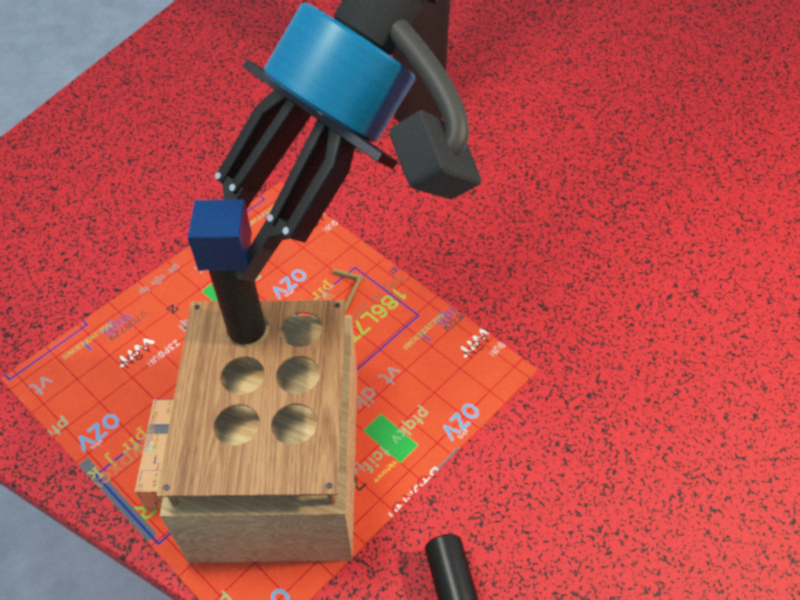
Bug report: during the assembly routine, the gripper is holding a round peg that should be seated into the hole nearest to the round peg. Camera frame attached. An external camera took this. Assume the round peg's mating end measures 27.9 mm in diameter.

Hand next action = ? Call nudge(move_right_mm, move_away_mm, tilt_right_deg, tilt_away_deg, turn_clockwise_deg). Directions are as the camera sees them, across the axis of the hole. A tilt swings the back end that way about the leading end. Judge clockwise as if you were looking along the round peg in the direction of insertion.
nudge(0.7, 0.4, 0, 0, 0)

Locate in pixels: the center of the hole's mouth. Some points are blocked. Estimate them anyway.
(248, 329)

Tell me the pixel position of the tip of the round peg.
(247, 330)

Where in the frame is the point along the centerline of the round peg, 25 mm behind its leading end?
(241, 310)

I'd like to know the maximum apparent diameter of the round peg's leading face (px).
33

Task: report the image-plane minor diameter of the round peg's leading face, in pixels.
26

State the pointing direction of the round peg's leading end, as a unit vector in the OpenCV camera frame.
[0.01, 0.60, 0.80]

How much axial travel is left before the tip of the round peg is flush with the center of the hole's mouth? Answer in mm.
0.2 mm

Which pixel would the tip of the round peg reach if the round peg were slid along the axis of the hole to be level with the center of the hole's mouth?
(247, 330)

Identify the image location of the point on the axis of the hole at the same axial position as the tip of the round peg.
(248, 329)
